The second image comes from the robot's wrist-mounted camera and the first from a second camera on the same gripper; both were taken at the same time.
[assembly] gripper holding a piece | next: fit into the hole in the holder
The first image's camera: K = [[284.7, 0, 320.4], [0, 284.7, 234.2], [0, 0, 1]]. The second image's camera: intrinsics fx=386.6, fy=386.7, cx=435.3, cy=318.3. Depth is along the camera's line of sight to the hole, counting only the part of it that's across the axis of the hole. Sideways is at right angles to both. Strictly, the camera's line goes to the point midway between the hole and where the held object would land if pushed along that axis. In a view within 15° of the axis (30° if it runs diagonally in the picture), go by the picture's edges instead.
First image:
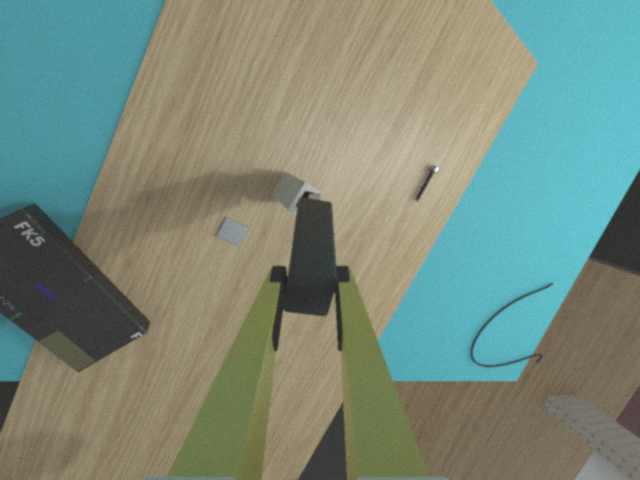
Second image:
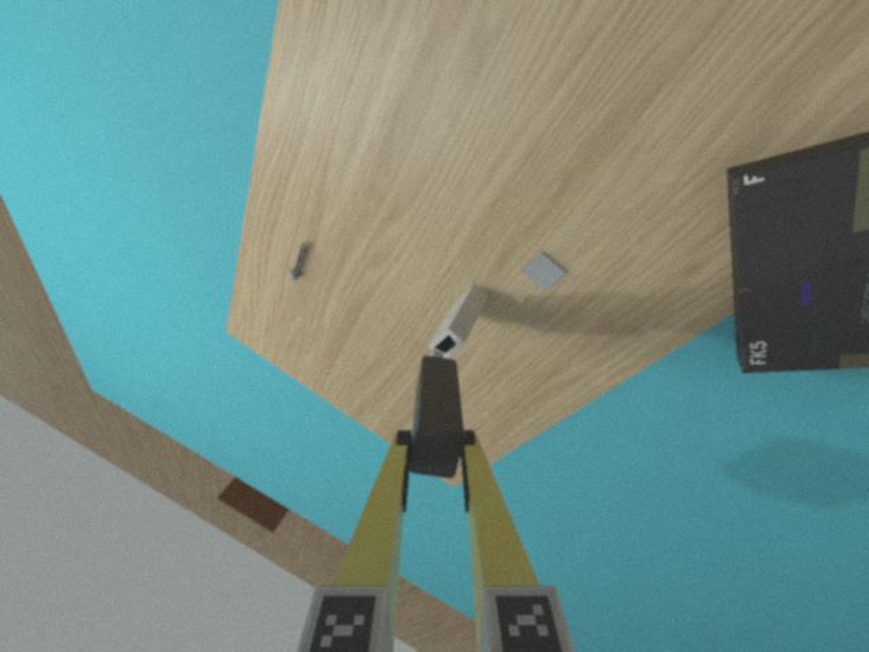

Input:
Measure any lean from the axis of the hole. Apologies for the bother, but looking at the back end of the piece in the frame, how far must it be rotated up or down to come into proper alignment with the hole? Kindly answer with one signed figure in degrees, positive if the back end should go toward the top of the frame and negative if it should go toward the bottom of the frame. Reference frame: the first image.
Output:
+15.0°
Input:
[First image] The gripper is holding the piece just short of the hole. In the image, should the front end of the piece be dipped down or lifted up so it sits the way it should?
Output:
down
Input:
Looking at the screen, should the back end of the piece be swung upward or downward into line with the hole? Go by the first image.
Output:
upward
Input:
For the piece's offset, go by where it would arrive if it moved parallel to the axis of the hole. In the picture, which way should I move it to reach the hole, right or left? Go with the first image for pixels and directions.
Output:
left
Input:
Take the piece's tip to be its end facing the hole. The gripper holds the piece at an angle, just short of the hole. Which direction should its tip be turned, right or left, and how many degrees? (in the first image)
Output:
Left, 20.3 degrees
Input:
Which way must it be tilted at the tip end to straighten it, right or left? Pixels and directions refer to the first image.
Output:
left
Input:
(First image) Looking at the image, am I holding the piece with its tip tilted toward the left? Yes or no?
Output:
No
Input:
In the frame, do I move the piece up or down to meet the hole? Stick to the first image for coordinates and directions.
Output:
down
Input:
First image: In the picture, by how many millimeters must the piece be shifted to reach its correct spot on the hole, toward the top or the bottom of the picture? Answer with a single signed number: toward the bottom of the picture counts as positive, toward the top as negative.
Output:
+2 mm
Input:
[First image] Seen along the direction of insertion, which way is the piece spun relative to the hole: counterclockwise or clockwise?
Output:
It's spun counterclockwise.
